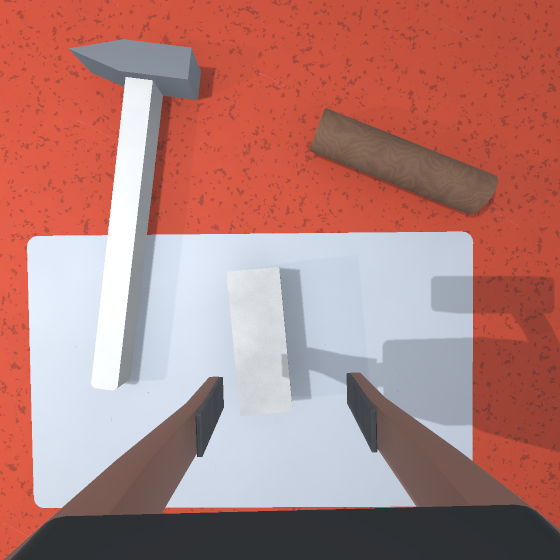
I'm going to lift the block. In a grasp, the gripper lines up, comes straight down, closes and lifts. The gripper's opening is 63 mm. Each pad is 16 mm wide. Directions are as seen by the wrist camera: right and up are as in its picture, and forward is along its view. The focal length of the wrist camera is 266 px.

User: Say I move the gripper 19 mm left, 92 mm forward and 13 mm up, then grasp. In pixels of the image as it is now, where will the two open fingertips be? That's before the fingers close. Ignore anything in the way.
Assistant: [223, 332] and [297, 329]

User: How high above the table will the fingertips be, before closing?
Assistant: 4 mm

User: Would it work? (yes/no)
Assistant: yes
